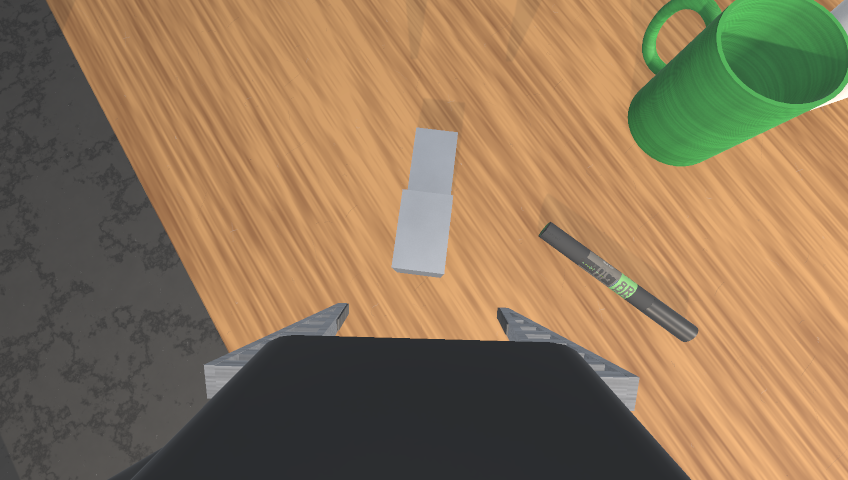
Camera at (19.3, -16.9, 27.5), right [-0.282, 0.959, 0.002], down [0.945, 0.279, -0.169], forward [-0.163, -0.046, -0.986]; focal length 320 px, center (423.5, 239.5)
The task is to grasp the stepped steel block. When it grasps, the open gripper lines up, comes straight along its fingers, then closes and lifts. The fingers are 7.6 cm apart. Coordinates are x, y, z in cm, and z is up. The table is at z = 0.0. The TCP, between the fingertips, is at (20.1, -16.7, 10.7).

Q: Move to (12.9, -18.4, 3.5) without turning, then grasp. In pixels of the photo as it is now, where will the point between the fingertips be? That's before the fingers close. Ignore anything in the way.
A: (428, 209)

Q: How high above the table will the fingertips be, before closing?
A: 3.5 cm

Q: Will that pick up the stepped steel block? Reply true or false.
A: true
